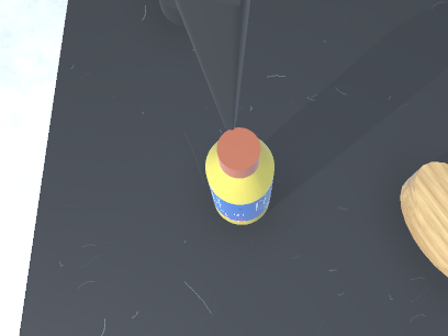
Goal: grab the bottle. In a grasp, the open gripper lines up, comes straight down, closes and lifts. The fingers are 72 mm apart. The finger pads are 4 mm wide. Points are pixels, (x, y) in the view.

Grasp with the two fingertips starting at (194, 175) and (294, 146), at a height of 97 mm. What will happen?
It's held firmly, and lifts cleanly.
